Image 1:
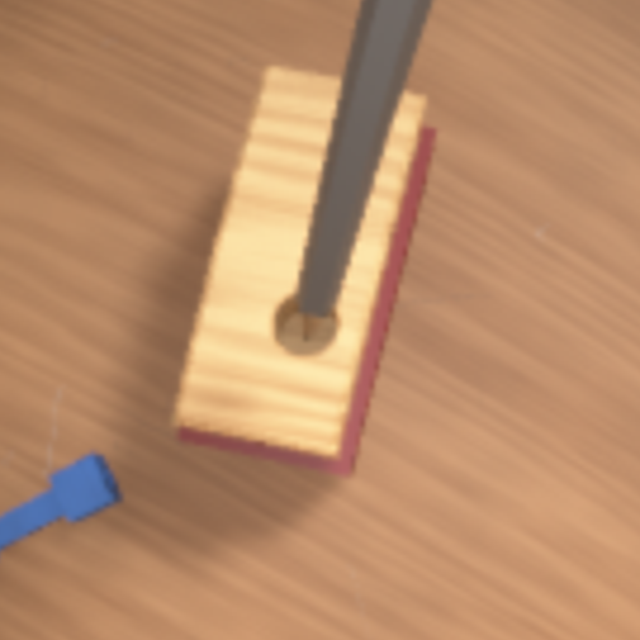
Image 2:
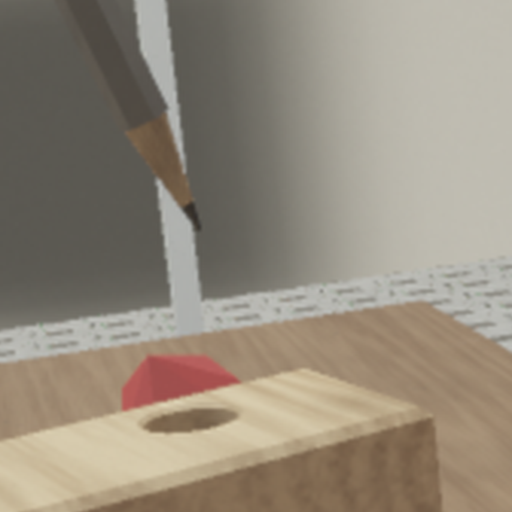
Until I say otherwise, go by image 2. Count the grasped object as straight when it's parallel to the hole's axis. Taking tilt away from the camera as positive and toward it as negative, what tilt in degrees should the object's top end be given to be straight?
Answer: +4°

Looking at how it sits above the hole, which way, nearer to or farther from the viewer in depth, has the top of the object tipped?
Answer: Toward the viewer

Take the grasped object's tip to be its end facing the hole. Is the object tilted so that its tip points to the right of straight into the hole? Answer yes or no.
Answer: yes

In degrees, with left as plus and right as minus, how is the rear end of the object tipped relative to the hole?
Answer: +19°

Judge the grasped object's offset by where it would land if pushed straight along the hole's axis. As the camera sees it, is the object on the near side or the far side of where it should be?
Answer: the far side

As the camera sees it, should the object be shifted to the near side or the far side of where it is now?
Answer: the near side

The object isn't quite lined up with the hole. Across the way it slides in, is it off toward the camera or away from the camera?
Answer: away

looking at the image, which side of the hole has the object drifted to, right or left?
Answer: right
